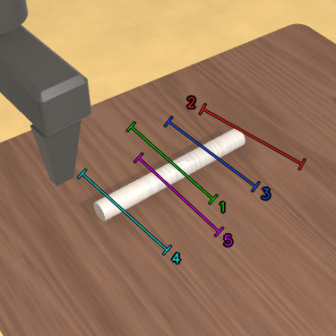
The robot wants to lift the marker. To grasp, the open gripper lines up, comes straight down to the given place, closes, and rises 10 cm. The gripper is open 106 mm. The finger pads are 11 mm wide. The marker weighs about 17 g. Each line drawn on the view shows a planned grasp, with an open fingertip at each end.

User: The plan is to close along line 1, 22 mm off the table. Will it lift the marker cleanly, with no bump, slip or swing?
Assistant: No
